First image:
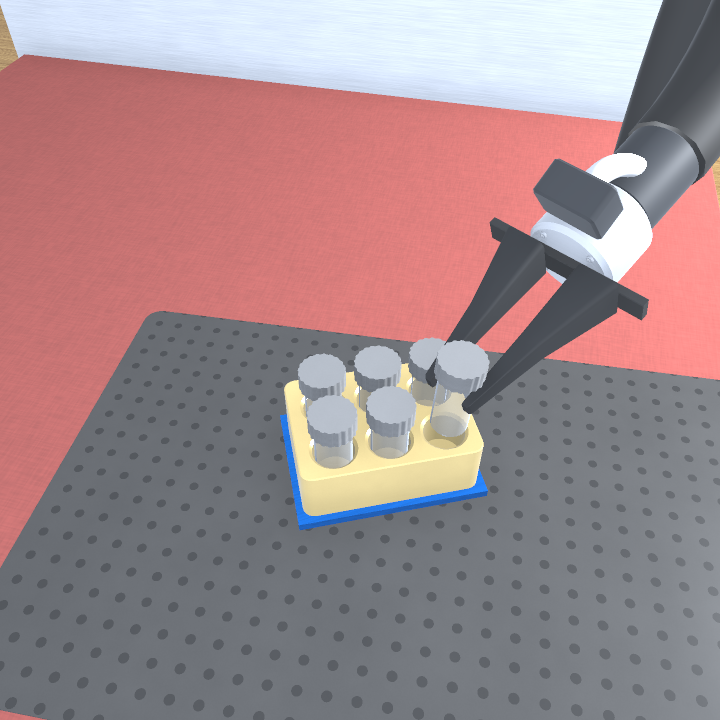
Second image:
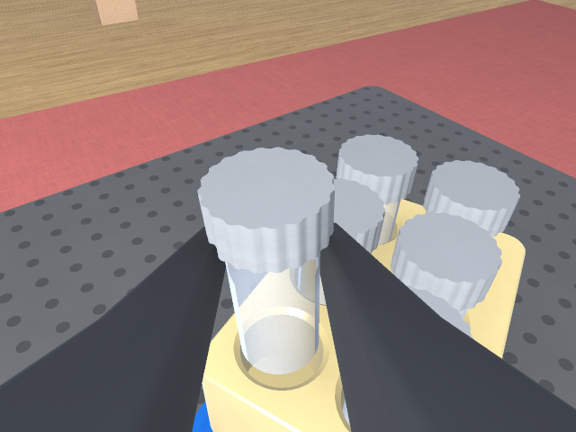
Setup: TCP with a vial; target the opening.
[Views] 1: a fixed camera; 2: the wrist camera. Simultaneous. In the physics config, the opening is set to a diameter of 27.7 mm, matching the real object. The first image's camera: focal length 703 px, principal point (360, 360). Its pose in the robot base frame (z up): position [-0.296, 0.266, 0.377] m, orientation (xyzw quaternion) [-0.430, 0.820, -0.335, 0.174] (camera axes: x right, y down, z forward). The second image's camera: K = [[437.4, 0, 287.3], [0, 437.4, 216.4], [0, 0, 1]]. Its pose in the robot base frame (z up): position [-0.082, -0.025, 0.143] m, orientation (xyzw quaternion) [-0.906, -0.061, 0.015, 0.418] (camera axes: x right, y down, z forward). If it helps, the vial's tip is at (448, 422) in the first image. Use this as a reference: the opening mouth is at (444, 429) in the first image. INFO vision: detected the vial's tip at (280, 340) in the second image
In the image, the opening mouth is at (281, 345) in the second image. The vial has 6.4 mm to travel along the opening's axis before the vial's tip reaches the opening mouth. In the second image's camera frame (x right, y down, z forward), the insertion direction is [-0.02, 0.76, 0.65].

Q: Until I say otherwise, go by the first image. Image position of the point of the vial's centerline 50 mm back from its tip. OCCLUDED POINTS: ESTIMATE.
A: (460, 371)
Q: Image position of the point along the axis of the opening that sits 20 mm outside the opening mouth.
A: (447, 410)
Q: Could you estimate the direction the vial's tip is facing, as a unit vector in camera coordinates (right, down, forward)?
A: [-0.05, 0.66, 0.75]
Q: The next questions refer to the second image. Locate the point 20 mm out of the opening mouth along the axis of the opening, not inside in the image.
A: (282, 307)
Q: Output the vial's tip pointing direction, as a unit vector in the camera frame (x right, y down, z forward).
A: [0.04, 0.76, 0.65]
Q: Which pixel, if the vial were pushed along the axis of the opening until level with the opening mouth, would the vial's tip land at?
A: (279, 351)
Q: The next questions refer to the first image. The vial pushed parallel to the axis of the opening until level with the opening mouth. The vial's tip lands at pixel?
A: (447, 428)
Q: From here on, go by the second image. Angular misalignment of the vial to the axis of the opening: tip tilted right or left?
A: Right
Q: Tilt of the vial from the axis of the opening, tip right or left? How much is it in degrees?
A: Right, 4°
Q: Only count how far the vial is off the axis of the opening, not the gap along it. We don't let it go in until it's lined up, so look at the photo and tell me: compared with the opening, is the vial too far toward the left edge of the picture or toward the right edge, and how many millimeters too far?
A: Toward the left edge, 0.6 mm
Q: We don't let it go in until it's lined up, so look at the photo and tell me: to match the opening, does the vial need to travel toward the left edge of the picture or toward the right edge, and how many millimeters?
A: Toward the right edge, 0.6 mm
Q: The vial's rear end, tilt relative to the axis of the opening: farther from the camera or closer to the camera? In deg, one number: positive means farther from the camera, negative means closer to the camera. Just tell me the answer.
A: 0
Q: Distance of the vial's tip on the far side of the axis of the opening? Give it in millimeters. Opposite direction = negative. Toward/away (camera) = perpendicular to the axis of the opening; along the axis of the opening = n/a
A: -2.4
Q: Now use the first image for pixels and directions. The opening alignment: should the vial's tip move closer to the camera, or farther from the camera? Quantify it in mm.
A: Closer, 1.5 mm
